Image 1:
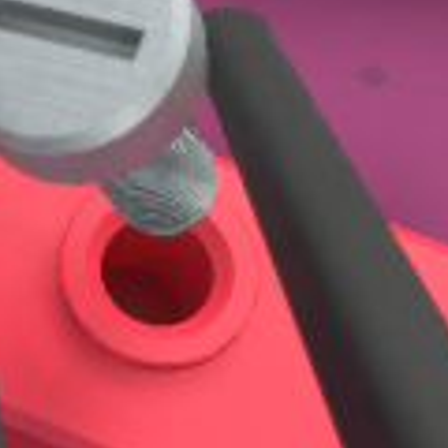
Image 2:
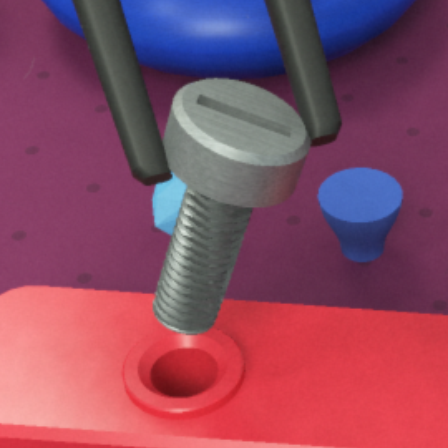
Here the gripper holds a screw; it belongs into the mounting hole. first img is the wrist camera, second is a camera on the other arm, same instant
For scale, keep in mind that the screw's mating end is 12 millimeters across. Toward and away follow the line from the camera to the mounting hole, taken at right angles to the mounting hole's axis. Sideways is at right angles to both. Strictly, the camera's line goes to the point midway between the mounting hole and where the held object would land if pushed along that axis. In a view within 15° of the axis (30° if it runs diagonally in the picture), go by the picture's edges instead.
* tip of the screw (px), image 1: (164, 184)
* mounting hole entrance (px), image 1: (159, 266)
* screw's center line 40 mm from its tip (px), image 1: (67, 43)
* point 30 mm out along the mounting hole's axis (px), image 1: (205, 185)
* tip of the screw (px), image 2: (183, 314)
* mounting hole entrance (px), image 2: (183, 365)
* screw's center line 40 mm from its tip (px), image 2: (238, 136)
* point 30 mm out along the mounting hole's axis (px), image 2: (158, 251)
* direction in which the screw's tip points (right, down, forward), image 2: [-0.38, 0.67, 0.64]
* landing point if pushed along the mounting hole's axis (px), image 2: (196, 378)
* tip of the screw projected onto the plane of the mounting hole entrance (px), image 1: (141, 231)
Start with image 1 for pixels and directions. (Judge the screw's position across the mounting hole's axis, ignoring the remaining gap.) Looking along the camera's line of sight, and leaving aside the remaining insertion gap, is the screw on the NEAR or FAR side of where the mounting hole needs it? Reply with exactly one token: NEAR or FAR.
FAR
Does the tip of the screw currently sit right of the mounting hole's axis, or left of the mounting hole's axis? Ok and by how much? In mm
left, 4 mm
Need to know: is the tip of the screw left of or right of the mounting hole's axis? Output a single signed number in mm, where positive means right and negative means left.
-4
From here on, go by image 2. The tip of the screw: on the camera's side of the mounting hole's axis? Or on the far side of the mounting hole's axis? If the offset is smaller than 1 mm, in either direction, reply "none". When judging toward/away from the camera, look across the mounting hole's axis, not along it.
camera's side
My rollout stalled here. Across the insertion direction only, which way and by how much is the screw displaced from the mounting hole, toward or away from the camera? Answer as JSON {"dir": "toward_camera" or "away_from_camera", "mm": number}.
{"dir": "toward_camera", "mm": 4}
